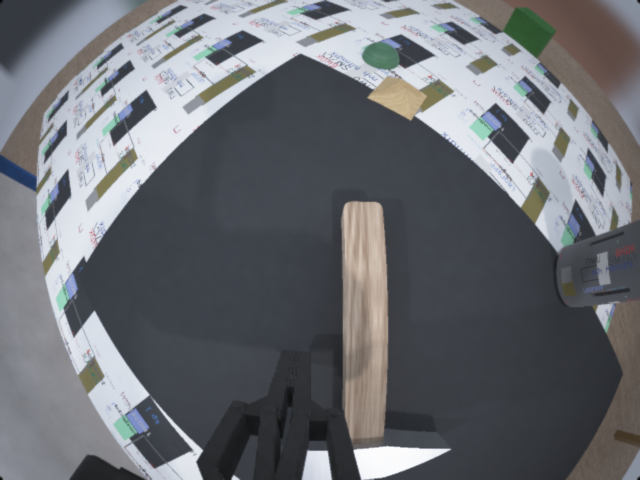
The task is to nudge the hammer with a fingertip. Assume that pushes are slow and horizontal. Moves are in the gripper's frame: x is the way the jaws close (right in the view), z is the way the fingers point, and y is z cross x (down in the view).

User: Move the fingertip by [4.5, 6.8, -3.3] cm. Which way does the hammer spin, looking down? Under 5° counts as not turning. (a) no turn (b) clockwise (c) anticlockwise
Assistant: a
